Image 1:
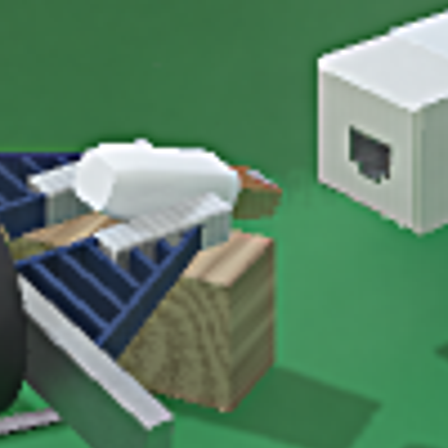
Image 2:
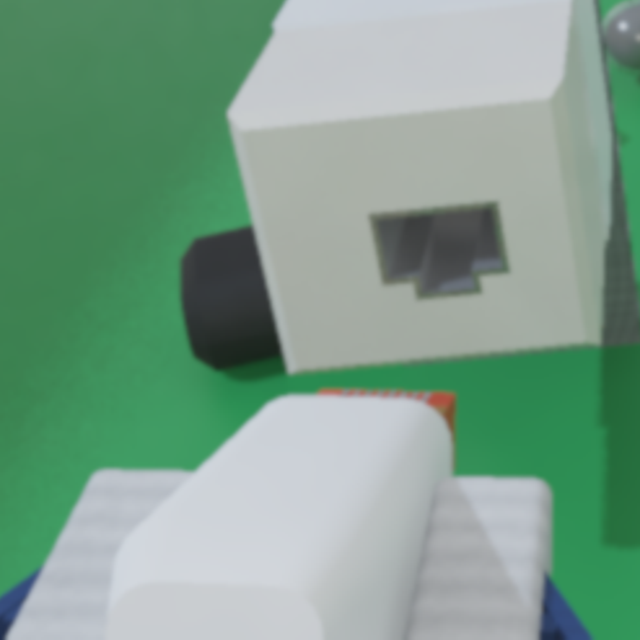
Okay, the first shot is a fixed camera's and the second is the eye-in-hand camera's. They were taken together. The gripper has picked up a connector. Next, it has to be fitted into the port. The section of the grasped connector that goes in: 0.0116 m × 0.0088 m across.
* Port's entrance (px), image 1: [370, 153]
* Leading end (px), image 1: [262, 192]
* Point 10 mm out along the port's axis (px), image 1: [337, 165]
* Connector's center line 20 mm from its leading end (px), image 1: [197, 187]
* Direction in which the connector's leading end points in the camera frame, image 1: [0.75, 0.13, 0.65]
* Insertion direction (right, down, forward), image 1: [0.81, -0.22, 0.55]
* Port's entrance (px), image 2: [439, 243]
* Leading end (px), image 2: [388, 428]
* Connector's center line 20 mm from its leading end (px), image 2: [336, 502]
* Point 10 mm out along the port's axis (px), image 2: [427, 293]
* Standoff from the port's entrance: 31.5 mm
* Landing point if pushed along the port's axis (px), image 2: [433, 245]
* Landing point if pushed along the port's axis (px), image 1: [368, 152]

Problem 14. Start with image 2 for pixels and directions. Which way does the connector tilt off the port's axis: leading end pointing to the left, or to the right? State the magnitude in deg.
Right, 7 degrees

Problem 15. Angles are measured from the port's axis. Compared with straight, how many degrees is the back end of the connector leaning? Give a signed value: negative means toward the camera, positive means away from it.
-20°

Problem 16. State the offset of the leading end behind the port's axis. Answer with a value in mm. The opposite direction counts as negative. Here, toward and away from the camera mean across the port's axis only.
0.4

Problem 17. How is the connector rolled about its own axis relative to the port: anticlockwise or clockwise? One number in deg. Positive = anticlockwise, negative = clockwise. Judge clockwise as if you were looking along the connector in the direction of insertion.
-8

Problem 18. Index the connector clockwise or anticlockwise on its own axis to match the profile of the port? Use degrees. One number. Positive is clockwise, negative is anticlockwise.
-8

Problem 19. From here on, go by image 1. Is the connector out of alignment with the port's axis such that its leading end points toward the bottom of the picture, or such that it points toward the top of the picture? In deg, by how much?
Down, 17 degrees

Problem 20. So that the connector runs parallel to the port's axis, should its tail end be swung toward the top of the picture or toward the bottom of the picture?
Down
